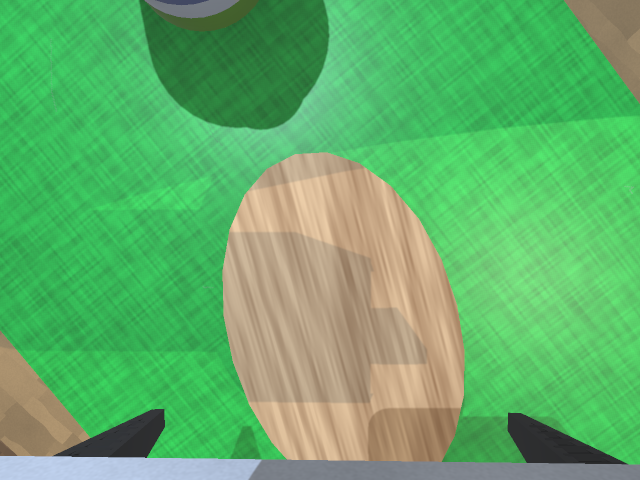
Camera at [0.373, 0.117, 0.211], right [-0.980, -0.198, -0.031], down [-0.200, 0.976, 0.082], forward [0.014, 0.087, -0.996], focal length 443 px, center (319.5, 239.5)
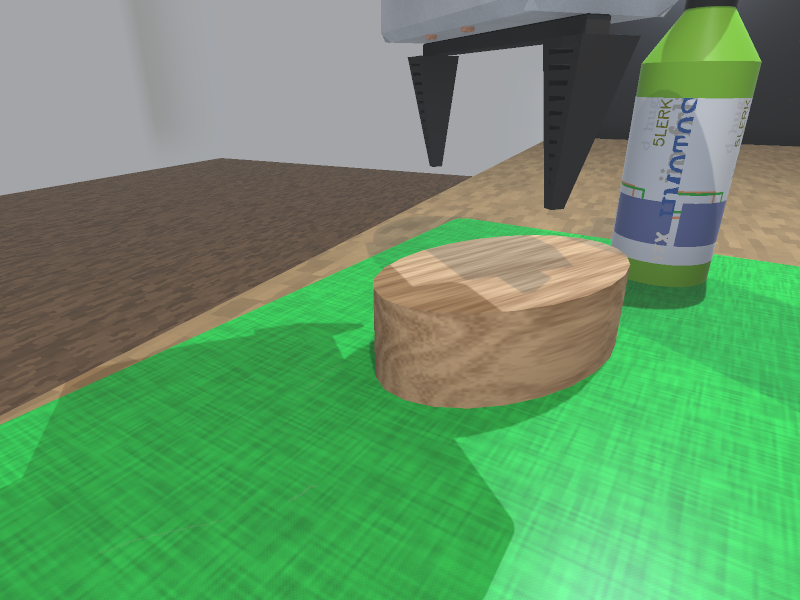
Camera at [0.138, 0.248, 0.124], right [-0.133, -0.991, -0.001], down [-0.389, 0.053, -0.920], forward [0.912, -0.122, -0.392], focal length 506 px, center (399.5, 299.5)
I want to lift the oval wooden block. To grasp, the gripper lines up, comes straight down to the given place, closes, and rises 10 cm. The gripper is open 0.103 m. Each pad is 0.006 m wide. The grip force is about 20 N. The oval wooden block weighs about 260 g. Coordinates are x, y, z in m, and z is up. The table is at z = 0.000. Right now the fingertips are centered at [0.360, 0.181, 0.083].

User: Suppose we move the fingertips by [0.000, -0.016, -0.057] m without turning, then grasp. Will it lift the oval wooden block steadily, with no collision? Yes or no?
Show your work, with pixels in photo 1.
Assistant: Open fingertips: [220, 319] and [463, 320]
Their height above the table: 0.026 m
Way in: clear.
The fingers overlap it by 0.017 m from their tips.
Width at the pads: 0.091 m
Once gripped, the pads press on it about 10° from head-on.
Weight: about 260 g
Center of mass: [342, 319], 0.001 m horizontally from the middle of where it's gripped
The pads can hold that.
Answer: Yes
